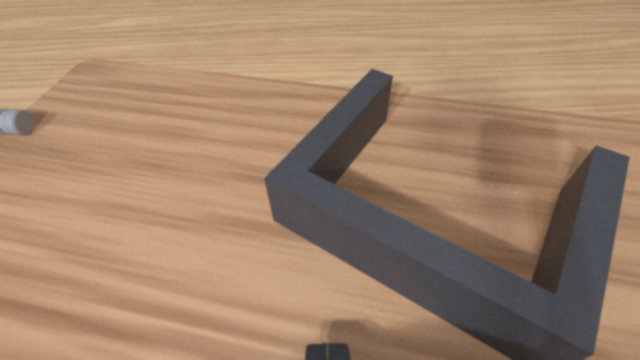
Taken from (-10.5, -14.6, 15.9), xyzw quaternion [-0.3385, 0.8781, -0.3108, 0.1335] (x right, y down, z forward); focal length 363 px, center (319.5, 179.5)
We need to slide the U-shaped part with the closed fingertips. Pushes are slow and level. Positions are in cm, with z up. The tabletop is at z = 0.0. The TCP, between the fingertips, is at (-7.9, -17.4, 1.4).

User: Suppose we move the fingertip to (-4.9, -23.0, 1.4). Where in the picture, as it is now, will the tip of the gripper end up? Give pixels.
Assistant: (358, 212)

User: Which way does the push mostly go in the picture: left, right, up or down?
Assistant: up

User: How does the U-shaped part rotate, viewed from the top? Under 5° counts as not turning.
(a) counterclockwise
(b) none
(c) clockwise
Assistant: c

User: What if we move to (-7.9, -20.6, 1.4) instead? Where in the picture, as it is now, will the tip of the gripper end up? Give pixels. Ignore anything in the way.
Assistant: (379, 287)
